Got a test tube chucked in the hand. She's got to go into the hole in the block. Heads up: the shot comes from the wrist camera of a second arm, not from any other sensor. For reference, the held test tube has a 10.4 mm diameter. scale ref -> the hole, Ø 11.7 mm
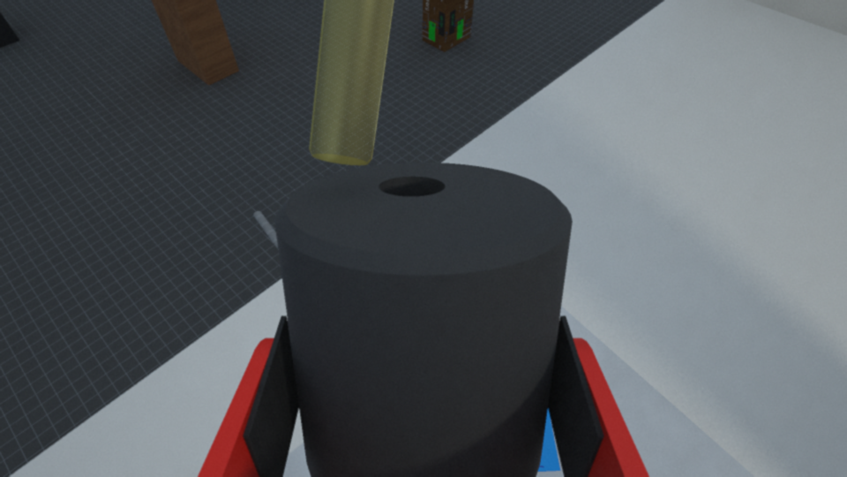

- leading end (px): (340, 159)
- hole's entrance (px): (411, 185)
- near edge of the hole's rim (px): (414, 196)
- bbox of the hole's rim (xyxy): [378, 176, 445, 196]
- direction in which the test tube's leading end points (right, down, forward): [-0.17, 0.95, 0.28]
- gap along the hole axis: 5.6 mm
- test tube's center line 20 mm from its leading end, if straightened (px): (331, 27)
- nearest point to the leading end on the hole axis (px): (411, 154)
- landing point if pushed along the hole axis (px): (342, 191)
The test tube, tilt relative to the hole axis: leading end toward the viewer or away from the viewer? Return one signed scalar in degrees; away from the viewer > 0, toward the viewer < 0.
-6
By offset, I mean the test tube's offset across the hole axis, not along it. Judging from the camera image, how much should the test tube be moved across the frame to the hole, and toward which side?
12.0 mm toward the right
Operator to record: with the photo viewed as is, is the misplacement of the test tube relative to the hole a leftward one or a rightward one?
Leftward
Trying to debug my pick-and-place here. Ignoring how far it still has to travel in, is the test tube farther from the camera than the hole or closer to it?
Closer
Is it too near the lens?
Yes
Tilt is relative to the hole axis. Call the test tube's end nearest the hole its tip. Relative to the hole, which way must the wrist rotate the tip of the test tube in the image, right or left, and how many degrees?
Right, 10 degrees
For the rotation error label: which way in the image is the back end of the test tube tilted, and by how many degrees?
Right, 10°
